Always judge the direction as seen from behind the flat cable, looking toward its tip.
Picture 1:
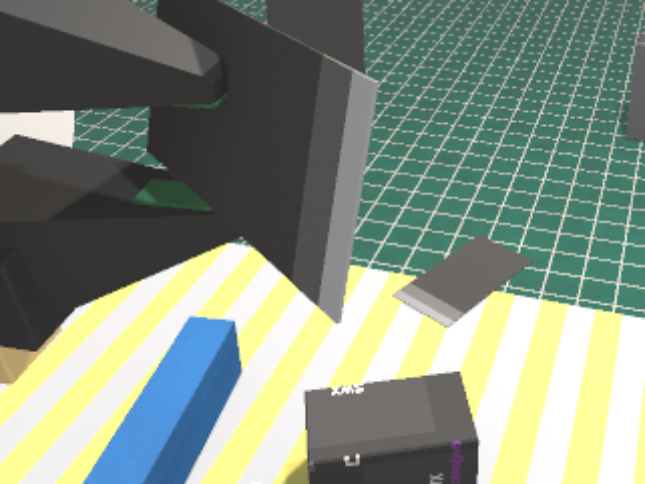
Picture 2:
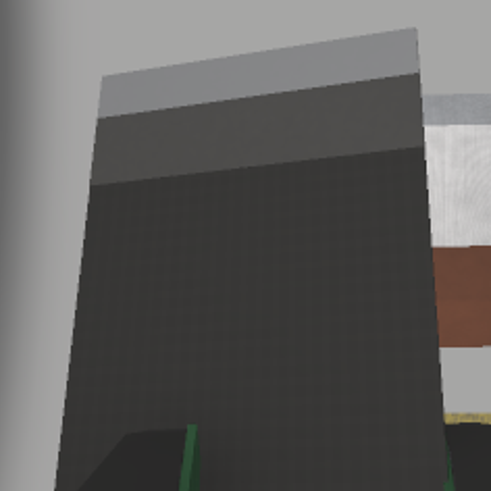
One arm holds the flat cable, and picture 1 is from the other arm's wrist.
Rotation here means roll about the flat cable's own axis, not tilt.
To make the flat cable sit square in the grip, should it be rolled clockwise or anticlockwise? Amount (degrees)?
19° clockwise
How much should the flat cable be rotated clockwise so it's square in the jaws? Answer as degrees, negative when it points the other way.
19
